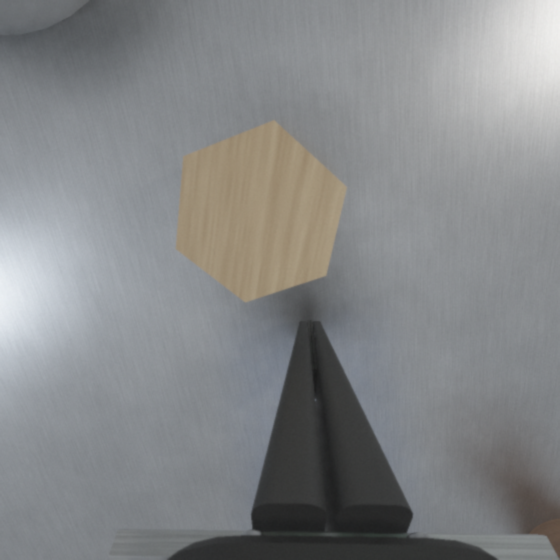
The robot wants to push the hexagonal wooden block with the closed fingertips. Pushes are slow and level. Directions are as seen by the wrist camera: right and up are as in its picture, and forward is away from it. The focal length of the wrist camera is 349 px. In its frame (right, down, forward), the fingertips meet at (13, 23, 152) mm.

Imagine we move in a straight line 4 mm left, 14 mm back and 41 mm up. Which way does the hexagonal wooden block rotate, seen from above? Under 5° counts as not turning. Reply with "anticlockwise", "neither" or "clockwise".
anticlockwise
